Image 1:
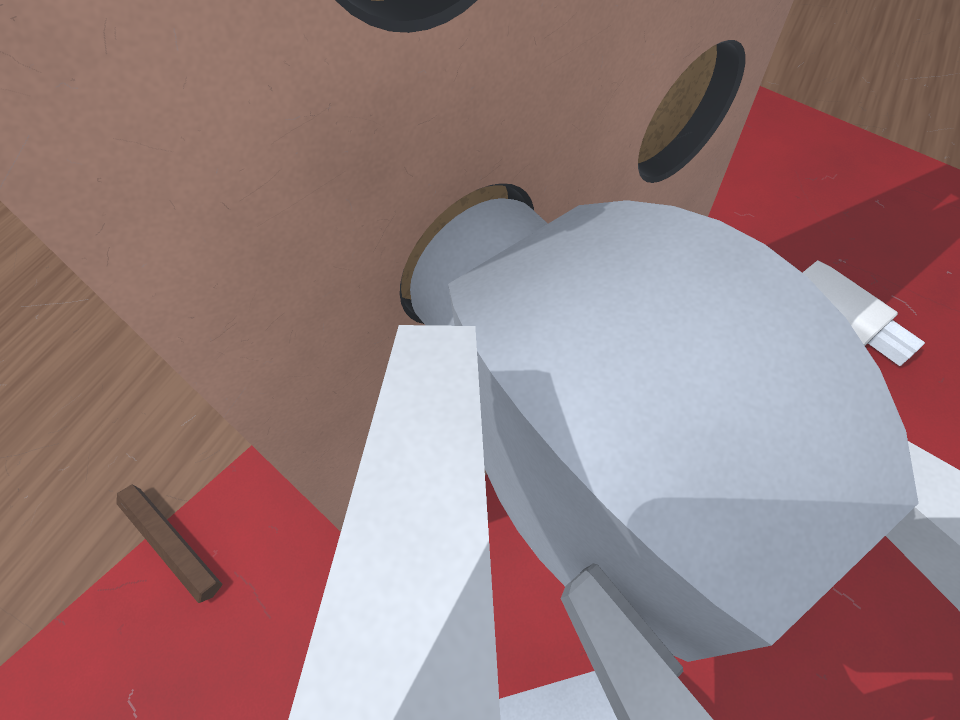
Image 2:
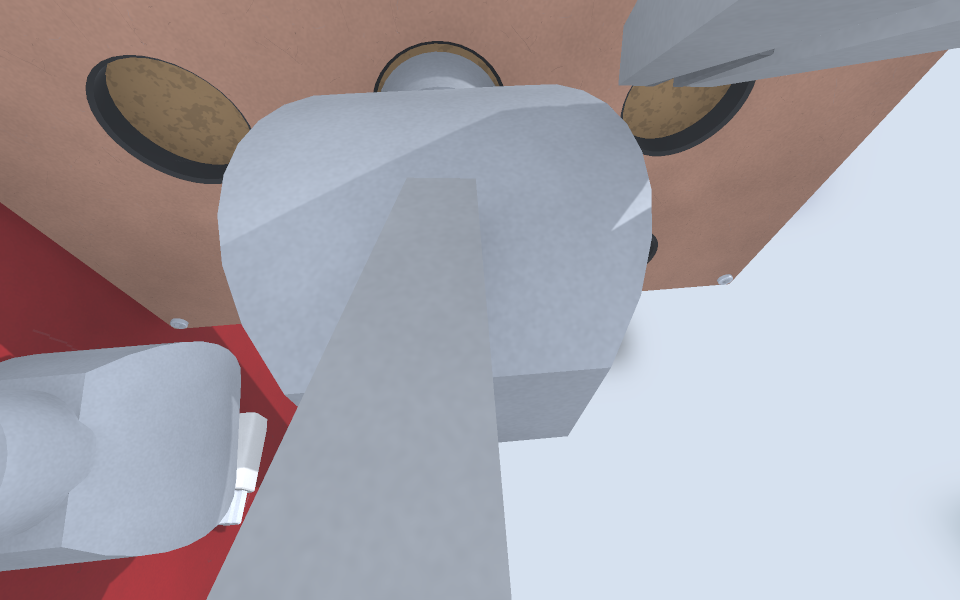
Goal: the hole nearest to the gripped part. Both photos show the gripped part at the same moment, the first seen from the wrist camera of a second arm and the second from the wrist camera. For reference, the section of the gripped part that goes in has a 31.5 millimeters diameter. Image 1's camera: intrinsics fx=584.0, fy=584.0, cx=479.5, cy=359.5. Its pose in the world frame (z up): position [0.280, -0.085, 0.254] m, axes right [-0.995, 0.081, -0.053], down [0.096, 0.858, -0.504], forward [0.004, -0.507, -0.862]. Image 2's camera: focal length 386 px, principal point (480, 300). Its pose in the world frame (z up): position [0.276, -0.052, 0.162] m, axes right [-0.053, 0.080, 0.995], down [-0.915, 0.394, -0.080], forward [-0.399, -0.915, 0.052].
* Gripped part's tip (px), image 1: (472, 261)
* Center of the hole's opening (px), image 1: (470, 259)
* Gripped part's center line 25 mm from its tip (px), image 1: (550, 344)
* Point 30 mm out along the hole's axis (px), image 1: (570, 355)
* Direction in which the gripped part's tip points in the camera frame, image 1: [-0.59, -0.69, 0.43]
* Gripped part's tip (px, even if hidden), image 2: (441, 116)
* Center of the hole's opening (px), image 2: (441, 114)
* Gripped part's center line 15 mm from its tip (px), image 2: (442, 150)
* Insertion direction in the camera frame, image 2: [-0.10, -0.84, 0.54]
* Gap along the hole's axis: 0.8 mm
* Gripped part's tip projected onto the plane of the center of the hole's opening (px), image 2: (440, 114)
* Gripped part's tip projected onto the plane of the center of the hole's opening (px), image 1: (470, 259)

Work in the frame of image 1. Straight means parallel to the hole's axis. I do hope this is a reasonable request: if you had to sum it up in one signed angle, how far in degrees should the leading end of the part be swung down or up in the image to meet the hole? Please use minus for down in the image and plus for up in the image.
-2°

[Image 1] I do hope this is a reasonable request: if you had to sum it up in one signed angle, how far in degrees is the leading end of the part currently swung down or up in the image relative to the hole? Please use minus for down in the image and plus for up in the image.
+2°

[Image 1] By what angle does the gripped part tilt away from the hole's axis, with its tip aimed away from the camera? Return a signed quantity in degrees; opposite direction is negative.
0
